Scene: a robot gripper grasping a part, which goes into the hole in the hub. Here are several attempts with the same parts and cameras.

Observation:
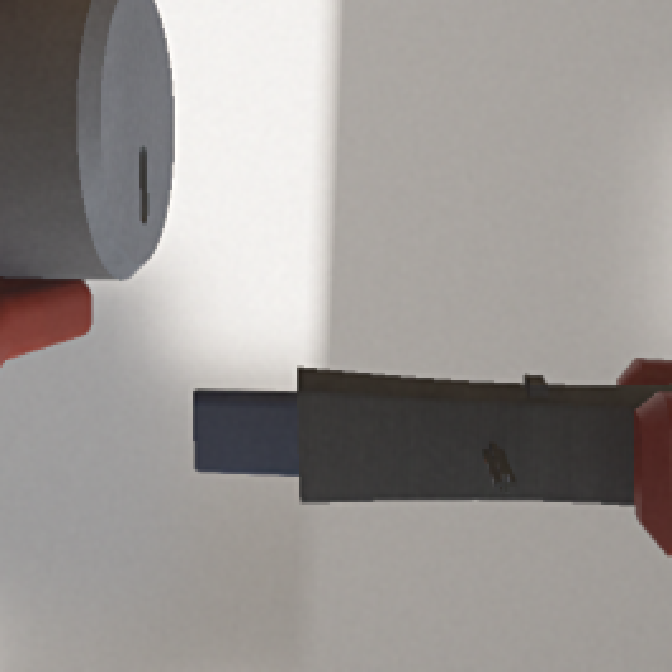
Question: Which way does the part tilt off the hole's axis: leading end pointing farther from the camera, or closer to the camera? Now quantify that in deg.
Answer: 6.9° closer
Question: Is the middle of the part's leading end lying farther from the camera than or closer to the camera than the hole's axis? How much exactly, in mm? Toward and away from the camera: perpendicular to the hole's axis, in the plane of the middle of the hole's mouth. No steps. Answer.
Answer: 5.6 mm closer
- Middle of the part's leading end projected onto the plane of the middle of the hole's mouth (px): (123, 424)
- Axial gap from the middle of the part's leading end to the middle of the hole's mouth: 7.8 mm

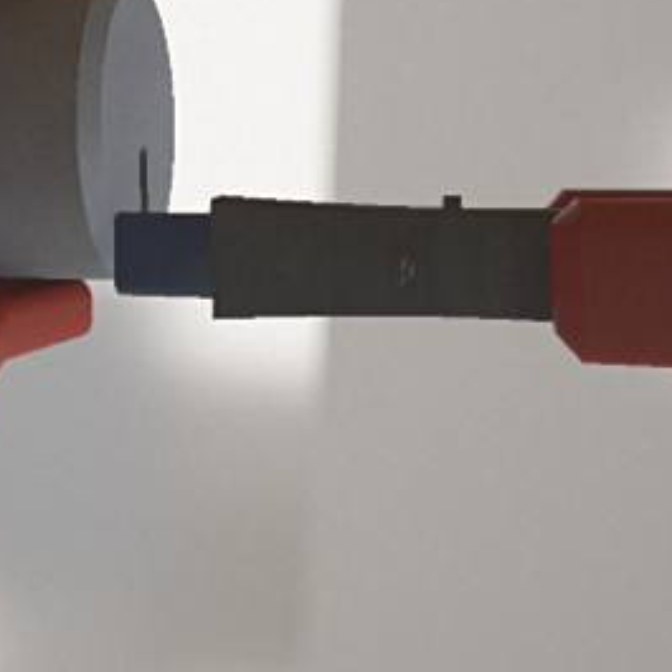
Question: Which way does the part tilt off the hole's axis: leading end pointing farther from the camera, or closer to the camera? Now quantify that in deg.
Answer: 0.0°
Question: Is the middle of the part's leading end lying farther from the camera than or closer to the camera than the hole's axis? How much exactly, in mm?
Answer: 10.9 mm closer
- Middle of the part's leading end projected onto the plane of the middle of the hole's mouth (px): (116, 253)
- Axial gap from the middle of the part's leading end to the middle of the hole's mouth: 0.2 mm
